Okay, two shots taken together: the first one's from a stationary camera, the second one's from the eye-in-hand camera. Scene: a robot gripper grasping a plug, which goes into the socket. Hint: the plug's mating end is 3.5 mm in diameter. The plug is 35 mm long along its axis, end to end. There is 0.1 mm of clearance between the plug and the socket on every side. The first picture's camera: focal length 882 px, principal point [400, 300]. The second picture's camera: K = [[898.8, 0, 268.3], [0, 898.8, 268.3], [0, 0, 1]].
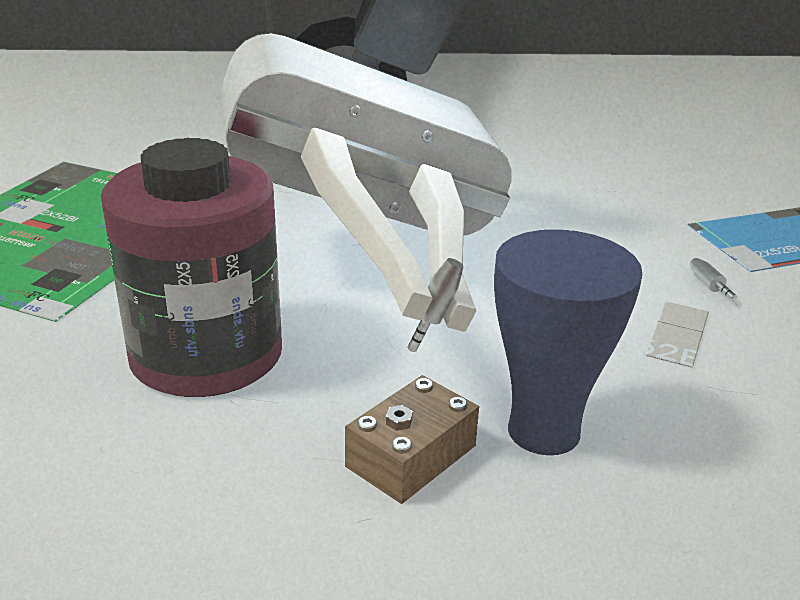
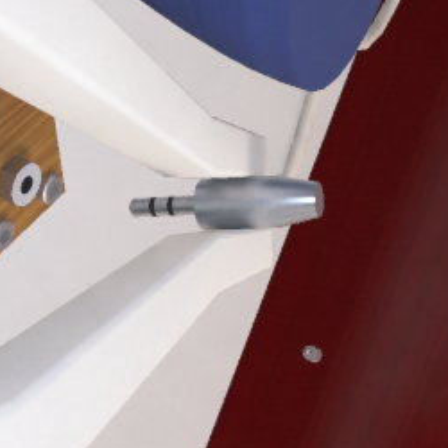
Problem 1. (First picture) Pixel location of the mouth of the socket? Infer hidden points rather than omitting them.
[399, 413]

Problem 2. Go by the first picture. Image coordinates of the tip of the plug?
[411, 349]

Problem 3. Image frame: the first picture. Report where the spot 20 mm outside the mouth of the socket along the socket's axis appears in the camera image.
[400, 366]

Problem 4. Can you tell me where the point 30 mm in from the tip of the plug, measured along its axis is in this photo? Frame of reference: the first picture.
[448, 276]

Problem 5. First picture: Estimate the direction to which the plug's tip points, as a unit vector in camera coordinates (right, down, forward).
[-0.39, 0.81, 0.43]

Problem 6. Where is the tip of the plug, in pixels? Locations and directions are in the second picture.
[132, 207]

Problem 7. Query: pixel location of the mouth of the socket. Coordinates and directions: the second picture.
[26, 184]

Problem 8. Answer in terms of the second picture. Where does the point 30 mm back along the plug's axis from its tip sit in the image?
[290, 200]

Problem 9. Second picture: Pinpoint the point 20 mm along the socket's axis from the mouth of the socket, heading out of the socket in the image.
[114, 220]

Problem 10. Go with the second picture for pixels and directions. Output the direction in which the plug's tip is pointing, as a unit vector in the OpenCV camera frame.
[-0.95, 0.02, 0.32]

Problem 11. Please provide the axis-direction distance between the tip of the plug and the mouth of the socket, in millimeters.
24 mm

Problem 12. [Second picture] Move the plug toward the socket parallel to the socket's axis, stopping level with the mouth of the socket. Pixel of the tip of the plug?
[22, 164]

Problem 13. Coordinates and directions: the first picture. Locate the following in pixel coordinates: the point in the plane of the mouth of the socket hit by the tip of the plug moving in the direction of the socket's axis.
[409, 406]

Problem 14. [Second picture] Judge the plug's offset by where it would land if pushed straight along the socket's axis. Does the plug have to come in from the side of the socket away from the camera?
No

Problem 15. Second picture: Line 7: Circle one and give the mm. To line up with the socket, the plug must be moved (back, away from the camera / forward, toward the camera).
Back, away from the camera, 4 mm

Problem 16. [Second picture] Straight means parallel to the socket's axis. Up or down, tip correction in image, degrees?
Up 22°

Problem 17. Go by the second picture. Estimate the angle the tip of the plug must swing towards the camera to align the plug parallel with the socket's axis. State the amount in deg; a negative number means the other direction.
+4

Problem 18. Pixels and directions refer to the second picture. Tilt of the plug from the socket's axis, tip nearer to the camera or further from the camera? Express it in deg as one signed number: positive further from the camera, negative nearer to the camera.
+4

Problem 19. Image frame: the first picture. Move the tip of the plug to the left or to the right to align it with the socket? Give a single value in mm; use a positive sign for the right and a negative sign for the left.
-3

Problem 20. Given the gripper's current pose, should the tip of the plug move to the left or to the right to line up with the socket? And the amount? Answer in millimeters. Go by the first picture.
left, 3 mm
